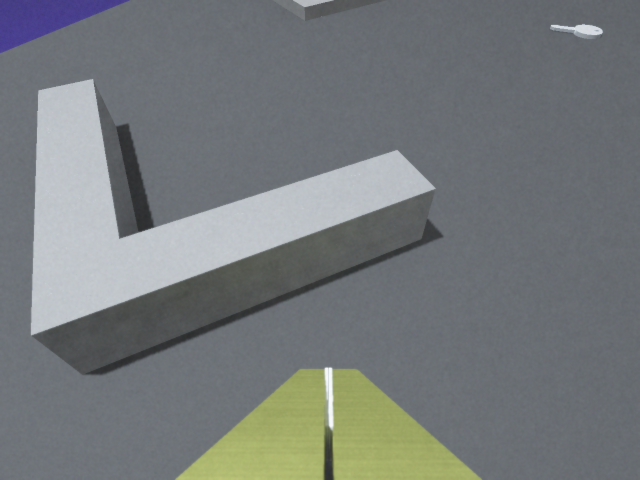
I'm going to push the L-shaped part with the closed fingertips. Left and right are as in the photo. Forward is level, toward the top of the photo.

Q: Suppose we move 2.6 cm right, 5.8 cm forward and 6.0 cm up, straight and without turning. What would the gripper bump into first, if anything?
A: Nothing

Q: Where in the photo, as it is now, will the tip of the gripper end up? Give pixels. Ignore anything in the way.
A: (411, 111)

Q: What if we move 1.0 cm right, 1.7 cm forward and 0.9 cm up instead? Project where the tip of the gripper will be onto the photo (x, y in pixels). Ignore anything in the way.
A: (359, 319)

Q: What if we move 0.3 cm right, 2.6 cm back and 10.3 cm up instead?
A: (372, 221)
